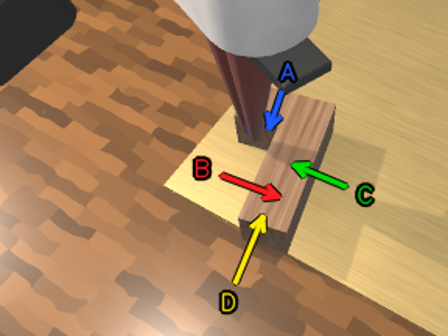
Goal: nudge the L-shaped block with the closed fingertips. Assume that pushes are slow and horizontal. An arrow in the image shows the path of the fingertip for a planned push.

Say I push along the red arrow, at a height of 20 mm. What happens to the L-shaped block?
It slides, and turns counterclockwise by about 20° (seen from above).
